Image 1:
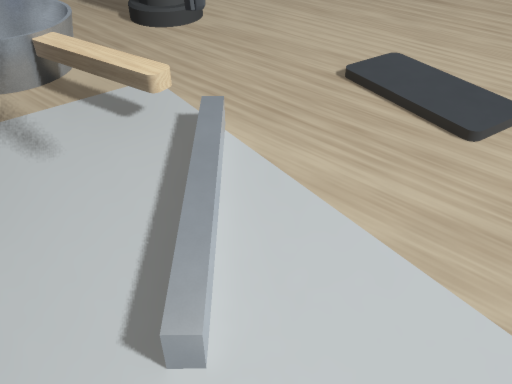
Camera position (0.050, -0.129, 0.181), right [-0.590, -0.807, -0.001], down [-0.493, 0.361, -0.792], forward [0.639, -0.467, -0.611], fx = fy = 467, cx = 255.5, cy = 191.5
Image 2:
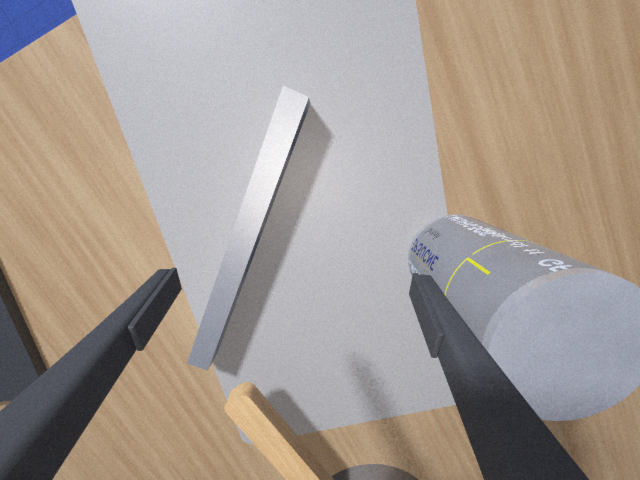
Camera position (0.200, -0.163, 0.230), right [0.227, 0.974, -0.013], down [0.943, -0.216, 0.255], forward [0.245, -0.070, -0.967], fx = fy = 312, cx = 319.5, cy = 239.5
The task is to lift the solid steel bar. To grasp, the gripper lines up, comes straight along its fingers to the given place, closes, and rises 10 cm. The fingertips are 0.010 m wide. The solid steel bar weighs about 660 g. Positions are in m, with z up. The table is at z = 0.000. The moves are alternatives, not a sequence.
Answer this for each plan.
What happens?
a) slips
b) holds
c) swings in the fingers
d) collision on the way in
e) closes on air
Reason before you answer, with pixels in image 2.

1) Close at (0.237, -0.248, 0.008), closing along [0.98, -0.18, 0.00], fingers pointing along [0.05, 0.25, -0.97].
Open fingertips: (216, 175) and (230, 288)
Their height above the table: 0.008 m
Way in: a finger hits the solid steel bar at (212, 299).
Answer: d

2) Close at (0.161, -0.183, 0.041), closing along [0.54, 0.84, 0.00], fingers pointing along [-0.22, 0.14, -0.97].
Open fingertips: (198, 68) and (345, 122)
Their height above the table: 0.041 m
Way in: clear.
Between the pads: nothing. They close 0.016 m short of it.
Answer: e
